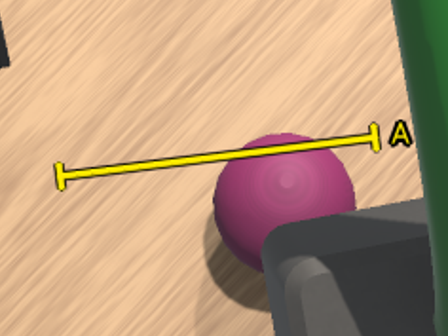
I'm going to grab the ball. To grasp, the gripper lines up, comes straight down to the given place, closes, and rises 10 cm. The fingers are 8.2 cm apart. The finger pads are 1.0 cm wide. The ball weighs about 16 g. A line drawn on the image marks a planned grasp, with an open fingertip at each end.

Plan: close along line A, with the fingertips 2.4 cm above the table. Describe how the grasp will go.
It slips out as the fingers close.
